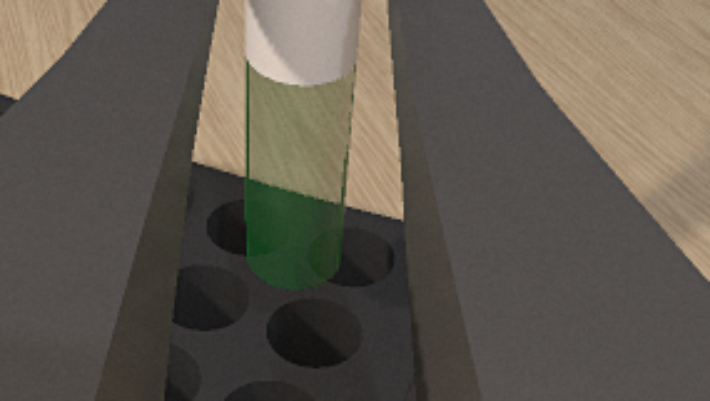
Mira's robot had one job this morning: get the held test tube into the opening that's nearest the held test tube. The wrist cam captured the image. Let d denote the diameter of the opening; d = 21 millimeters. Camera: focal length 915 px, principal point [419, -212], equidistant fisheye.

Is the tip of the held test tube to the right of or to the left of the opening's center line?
Left
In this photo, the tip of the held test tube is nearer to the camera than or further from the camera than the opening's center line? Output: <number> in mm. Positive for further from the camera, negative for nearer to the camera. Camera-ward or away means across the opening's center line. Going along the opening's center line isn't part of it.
0
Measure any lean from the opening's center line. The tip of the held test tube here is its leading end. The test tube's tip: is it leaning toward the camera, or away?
away
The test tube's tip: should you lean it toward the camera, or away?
toward
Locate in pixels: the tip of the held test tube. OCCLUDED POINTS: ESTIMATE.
[293, 258]
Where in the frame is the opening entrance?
[314, 332]
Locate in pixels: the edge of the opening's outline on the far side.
[315, 298]
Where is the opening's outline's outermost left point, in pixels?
[266, 329]
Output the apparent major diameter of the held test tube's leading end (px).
84
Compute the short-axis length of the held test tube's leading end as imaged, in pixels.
60
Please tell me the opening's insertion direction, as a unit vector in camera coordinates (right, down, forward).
[-0.10, 0.96, 0.27]
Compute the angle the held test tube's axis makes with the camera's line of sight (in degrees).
42
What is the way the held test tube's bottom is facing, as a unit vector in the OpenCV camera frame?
[-0.10, 0.94, 0.31]
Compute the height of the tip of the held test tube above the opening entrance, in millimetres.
24
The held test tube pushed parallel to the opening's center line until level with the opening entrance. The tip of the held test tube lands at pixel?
[291, 331]
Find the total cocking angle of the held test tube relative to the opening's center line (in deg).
3
